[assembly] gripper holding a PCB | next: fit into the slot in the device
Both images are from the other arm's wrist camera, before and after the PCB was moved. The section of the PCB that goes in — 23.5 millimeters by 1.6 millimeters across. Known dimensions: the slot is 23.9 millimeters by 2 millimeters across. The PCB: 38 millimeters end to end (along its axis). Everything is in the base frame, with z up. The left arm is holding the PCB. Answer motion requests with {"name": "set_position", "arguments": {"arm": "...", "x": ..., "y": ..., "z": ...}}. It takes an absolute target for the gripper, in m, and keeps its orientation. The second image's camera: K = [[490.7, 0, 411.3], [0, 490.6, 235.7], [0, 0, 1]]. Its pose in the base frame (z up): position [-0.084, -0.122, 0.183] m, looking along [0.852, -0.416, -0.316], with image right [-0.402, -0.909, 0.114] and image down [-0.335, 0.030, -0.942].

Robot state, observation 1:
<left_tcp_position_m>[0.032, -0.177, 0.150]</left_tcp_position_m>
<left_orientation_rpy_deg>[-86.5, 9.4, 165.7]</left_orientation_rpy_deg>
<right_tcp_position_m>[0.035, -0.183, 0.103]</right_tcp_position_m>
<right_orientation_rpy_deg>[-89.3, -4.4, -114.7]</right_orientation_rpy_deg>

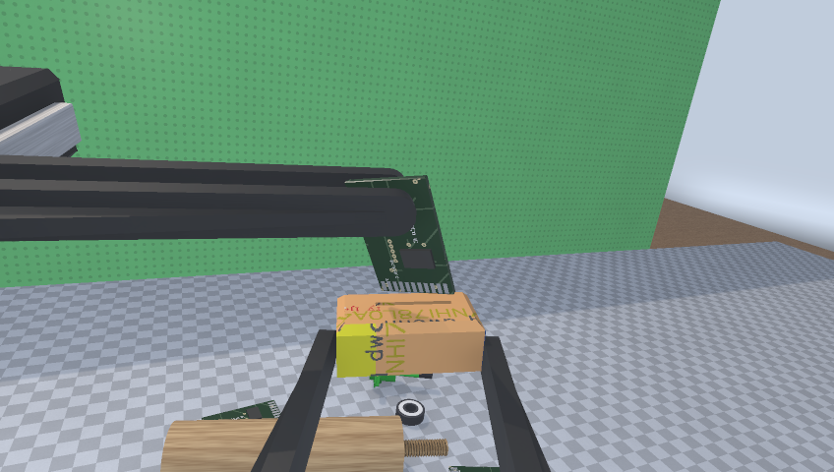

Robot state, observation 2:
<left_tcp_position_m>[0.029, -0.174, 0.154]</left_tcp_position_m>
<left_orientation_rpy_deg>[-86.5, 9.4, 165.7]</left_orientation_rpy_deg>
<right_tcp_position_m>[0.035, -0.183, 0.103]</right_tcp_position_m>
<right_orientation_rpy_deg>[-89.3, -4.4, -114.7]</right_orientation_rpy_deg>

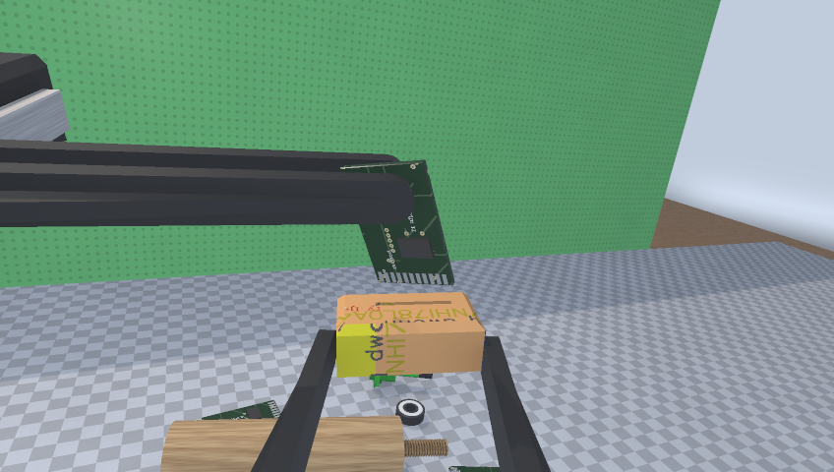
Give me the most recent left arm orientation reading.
[-86.5, 9.4, 165.7]
